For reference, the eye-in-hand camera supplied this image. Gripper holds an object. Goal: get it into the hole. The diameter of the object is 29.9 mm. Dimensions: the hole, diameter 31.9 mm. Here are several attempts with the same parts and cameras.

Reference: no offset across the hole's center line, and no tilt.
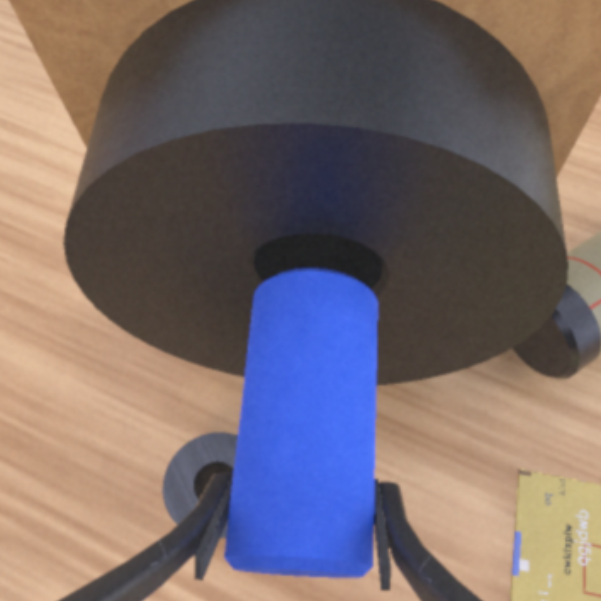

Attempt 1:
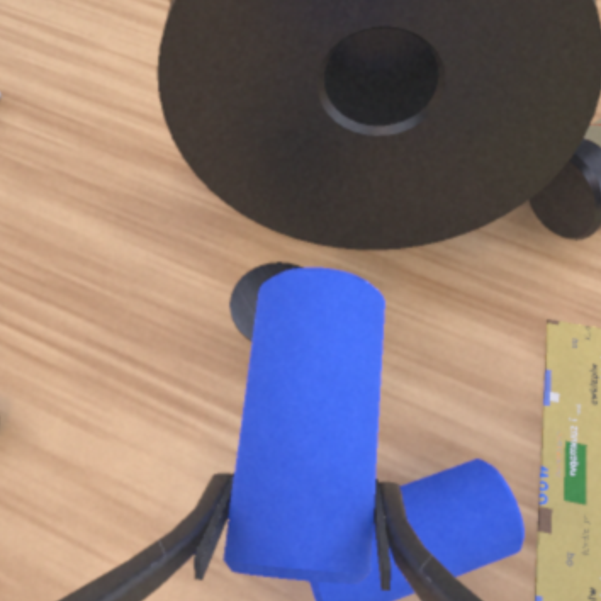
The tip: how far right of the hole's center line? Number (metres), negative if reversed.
-0.0128

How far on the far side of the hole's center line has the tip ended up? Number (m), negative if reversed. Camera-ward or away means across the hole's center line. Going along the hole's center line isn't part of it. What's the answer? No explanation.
+0.0032

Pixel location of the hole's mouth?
[380, 86]

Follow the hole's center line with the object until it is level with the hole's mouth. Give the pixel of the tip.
[334, 95]
